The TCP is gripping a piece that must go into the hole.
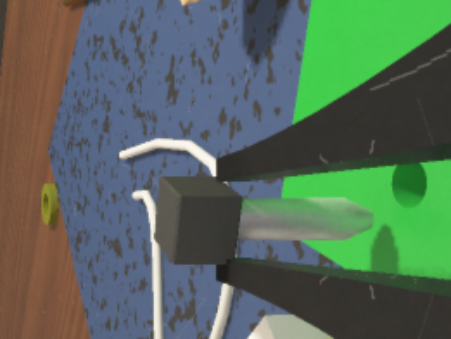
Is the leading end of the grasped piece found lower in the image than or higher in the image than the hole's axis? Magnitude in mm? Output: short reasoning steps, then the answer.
Tip at (368, 219), hole at (408, 183)
Gap along the axis ≈ 4.0 mm
Pushed straight in, it lands at (385, 218)
Its miss has a component of 35.0 px toward the bottom of the picture
Scale that way ≈ 4.63 px/mm
Offset = 35.0 / 4.63 = 7.6 mm
So: 7.6 mm lower
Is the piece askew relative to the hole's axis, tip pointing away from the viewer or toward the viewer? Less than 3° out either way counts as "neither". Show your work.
Tip at (368, 219)
30 mm back along its center line: (232, 219)
If it were straight, that would be at (238, 222)
The difference has a component of 6.2 px away from the viewer
At about 2.18 px/mm, that's 6.2 / 2.18 = 2.8 mm
Its rear end leans asin(2.8 / 30) = 5° that way, so its tip points toward the viewer
So: toward
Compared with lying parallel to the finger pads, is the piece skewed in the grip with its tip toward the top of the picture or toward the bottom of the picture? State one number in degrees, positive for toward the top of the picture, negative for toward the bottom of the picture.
0
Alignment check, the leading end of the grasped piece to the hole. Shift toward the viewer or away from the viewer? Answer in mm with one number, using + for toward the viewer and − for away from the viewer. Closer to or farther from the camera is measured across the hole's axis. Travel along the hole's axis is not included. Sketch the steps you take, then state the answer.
Tip at (368, 219), hole at (408, 183)
Gap along the axis ≈ 4.0 mm
Pushed straight in, it lands at (385, 218)
Its miss has a component of 23.9 px away from the viewer
Scale that way ≈ 3.16 px/mm
Offset = 23.9 / 3.16 = 7.6 mm
So: 7.6
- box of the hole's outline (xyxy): [391, 158, 426, 208]
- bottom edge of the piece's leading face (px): (368, 229)
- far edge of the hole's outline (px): (391, 184)
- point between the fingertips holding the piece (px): (230, 219)
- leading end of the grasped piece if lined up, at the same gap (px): (391, 183)
